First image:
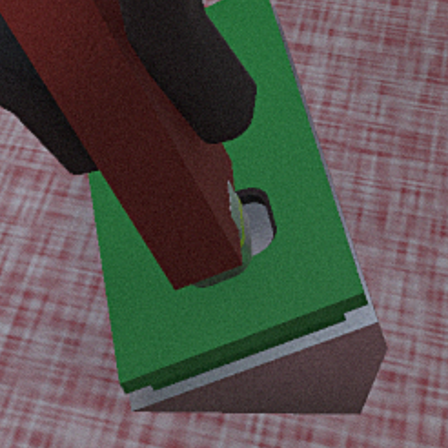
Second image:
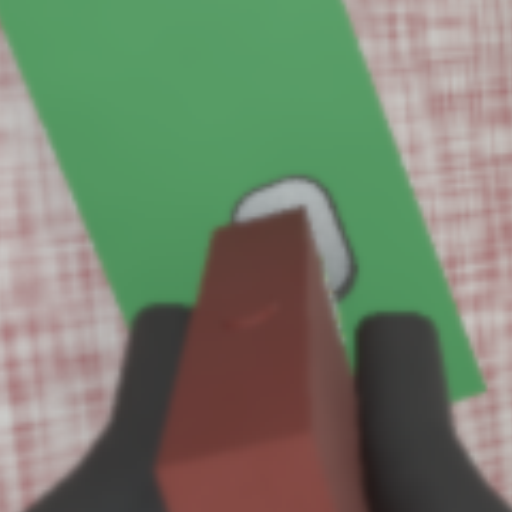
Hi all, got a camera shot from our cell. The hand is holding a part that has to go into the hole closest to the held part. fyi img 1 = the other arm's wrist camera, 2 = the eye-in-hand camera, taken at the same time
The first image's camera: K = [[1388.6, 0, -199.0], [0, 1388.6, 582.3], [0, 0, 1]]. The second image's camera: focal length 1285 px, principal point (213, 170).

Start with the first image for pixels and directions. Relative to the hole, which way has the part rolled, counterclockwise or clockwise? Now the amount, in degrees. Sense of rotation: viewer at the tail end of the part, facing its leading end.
5° clockwise
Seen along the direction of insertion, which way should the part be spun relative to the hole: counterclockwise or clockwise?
It should be spun counterclockwise.
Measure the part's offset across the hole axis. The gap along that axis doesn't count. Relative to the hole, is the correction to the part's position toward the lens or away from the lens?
Away from the lens
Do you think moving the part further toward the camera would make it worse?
Yes
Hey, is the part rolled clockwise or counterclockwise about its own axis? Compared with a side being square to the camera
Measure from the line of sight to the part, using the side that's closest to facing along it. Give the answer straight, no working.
clockwise
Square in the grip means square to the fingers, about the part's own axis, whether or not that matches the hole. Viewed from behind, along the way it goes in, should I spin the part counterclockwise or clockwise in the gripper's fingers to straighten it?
clockwise
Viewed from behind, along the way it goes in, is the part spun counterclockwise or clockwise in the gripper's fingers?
counterclockwise
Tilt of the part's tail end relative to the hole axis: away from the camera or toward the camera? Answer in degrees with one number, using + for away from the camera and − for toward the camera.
-1
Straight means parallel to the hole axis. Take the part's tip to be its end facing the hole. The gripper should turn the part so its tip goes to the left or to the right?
So the tip goes to the left.
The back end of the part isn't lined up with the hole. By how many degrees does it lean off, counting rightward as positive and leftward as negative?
-4°
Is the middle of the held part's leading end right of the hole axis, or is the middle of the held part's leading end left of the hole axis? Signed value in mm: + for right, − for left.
-3.2
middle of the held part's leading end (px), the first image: (219, 250)
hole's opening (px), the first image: (232, 227)
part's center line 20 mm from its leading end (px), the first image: (165, 158)
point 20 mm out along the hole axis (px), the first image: (189, 128)
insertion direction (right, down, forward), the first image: [0.52, 0.54, 0.66]
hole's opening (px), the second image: (293, 247)
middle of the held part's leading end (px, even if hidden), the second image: (287, 296)
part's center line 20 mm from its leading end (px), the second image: (285, 362)
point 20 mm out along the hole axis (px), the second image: (304, 296)
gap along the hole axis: 0.7 mm
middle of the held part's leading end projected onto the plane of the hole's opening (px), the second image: (287, 294)
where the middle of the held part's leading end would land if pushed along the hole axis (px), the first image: (220, 254)
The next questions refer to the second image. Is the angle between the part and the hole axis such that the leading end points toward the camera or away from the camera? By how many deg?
2° toward
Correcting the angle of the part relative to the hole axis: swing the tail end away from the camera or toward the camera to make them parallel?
toward
